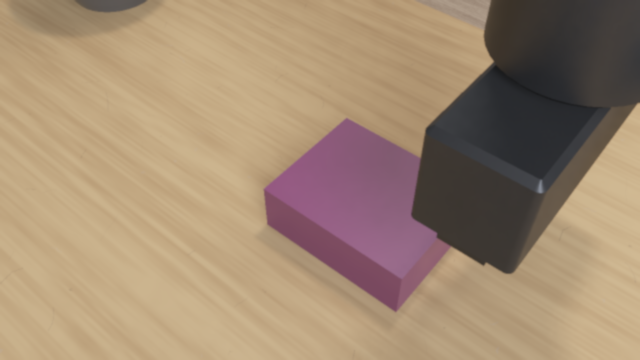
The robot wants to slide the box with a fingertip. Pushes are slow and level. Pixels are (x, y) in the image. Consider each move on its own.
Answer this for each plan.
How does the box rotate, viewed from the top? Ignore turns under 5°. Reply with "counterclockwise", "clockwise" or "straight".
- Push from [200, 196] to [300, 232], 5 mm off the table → counterclockwise
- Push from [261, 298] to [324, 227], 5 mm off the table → clockwise
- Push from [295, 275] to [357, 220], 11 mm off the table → straight
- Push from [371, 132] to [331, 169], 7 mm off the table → counterclockwise
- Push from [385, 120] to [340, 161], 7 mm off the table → counterclockwise
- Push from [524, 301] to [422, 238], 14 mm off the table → straight
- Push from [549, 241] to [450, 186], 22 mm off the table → counterclockwise
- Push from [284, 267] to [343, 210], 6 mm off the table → clockwise
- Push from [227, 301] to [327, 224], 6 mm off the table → clockwise
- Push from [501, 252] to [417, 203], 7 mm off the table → counterclockwise
